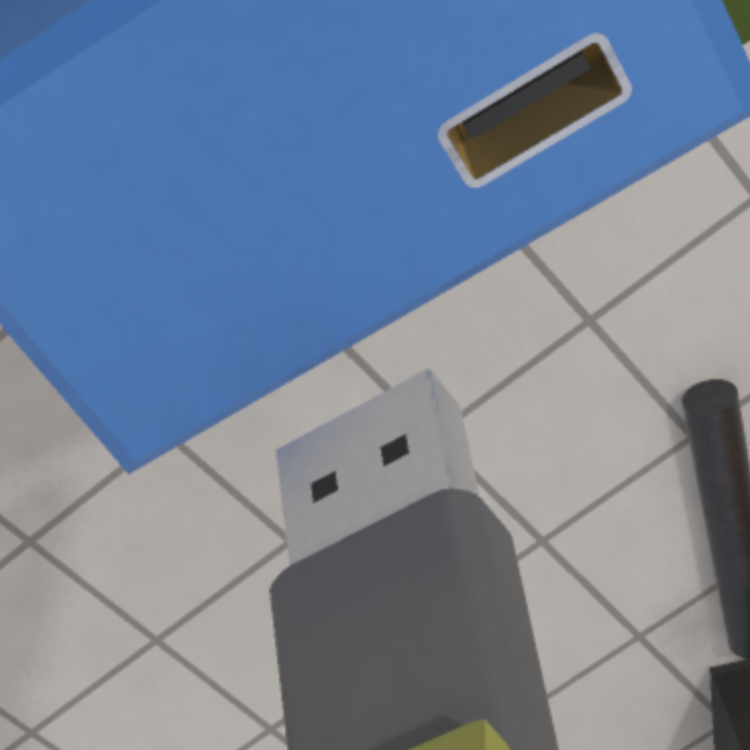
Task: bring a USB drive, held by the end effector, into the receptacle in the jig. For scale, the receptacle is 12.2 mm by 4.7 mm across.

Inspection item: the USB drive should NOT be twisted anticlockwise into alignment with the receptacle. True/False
True
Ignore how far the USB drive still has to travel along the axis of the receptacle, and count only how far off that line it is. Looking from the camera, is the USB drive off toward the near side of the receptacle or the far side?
Far side
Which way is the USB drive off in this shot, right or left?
It's off to the left.
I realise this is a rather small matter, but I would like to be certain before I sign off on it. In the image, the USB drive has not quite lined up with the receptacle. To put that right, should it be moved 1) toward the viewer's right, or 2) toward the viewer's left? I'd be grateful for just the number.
1
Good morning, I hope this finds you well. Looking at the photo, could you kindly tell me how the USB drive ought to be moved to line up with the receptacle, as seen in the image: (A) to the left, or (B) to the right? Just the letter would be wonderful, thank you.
B
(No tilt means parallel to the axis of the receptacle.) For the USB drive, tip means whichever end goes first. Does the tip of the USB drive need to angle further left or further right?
Further left
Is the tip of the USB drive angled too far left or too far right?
Too far right
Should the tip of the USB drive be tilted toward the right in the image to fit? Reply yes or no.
no
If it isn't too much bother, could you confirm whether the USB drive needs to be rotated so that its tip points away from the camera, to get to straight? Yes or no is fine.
Yes
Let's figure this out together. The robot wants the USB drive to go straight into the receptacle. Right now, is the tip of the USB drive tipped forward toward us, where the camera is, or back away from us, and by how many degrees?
Forward toward us, 8 degrees.
